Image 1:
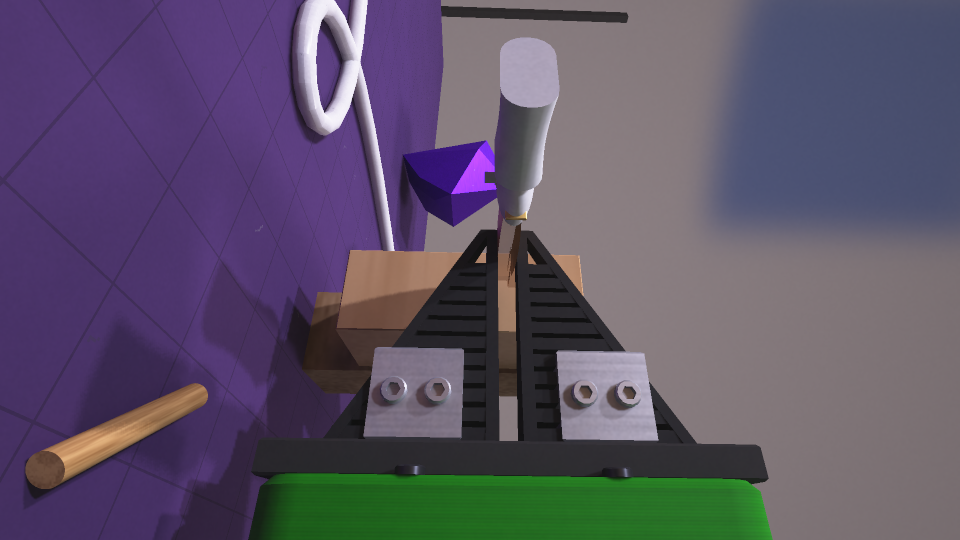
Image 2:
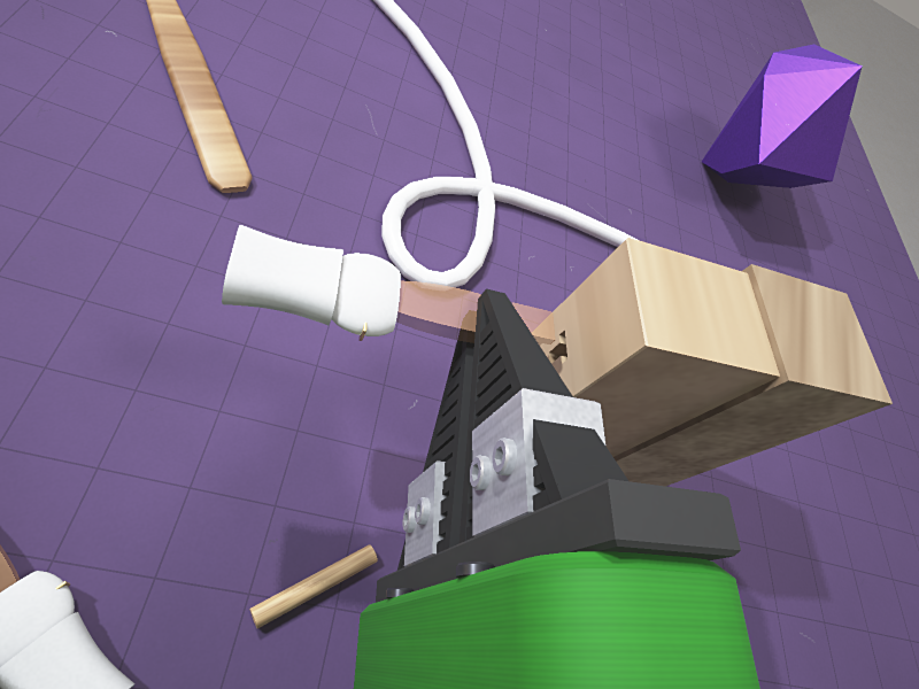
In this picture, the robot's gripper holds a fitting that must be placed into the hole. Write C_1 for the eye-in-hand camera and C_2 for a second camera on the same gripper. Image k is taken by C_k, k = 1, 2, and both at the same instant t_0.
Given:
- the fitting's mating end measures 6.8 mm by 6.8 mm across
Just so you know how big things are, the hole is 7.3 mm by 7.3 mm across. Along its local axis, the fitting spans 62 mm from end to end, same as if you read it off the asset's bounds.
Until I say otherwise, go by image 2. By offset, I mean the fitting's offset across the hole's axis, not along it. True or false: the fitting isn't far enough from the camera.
True
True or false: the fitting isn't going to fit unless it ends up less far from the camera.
False
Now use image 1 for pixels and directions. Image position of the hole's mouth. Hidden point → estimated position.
[482, 287]
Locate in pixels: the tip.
[502, 276]
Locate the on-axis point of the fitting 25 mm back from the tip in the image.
[509, 220]
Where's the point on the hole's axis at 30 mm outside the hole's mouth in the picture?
[485, 223]
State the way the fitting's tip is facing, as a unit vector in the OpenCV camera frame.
[-0.03, 0.49, 0.87]
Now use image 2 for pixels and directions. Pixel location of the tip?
[546, 333]
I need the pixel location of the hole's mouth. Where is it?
[557, 351]
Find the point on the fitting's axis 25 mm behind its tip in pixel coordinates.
[433, 308]
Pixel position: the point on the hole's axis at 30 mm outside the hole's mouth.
[428, 324]
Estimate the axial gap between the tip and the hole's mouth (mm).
5.6
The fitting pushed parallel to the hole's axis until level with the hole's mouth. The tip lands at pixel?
[569, 339]
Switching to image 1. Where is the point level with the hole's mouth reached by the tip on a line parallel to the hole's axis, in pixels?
[501, 286]
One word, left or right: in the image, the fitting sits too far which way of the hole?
right
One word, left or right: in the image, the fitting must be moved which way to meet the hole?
left
